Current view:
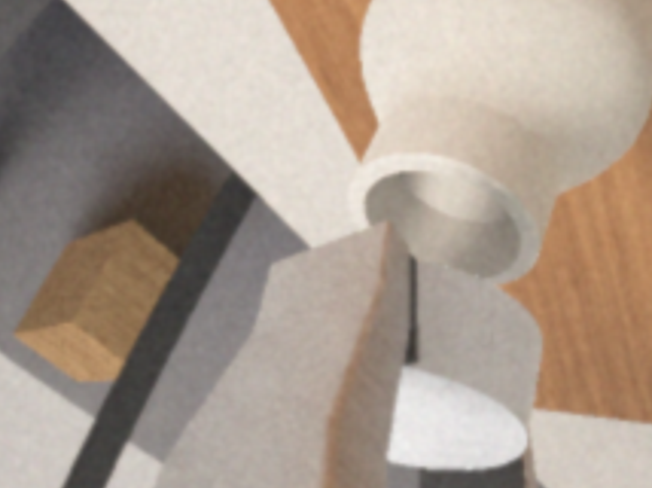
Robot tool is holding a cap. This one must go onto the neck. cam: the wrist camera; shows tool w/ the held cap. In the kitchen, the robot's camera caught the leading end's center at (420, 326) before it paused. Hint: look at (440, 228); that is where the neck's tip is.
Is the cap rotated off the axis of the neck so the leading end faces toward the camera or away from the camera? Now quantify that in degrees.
0.4 degrees toward

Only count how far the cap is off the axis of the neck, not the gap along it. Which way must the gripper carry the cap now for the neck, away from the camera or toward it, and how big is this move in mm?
Away from the camera, 5.5 mm.

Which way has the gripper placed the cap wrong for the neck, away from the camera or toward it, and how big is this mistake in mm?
Toward the camera, 5.5 mm.

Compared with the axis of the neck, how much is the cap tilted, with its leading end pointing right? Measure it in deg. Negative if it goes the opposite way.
-6.8

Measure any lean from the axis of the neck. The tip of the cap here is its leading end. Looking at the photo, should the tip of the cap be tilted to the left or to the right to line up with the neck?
To the right.

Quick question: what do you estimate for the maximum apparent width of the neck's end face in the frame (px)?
194

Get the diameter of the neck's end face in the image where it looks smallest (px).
113

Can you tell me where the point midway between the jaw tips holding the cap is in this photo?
(417, 357)

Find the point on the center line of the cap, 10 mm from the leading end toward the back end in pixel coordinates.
(409, 373)

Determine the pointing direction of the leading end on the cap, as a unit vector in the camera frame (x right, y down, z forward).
[0.21, -0.89, 0.40]

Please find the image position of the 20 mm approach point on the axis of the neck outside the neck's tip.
(411, 302)

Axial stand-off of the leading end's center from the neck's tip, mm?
27.4 mm

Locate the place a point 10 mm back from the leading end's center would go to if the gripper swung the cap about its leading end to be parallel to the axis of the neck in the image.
(403, 371)

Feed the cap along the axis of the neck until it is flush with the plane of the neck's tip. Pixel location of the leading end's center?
(461, 220)
